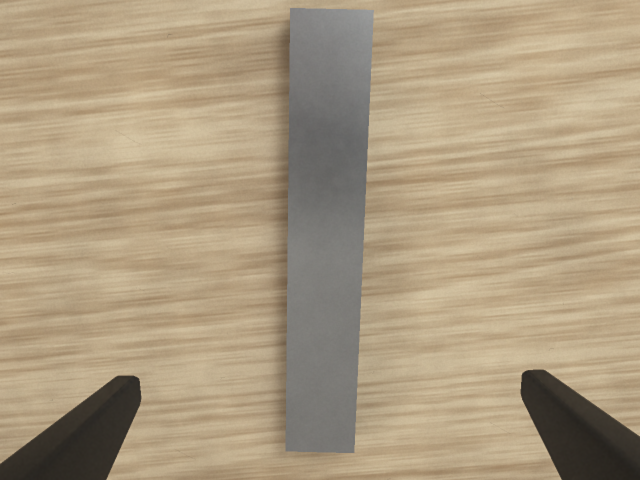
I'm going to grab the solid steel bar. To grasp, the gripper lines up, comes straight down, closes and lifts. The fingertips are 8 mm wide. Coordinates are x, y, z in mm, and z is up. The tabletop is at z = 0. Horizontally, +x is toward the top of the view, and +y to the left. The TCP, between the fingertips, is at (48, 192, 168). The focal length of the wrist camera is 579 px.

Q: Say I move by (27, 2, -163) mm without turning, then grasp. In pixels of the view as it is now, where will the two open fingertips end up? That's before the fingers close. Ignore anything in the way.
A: (234, 176) and (413, 172)

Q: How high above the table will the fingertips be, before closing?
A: 5 mm

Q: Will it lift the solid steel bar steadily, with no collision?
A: No

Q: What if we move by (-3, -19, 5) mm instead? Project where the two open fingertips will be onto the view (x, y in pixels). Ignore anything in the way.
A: (219, 412) and (614, 407)
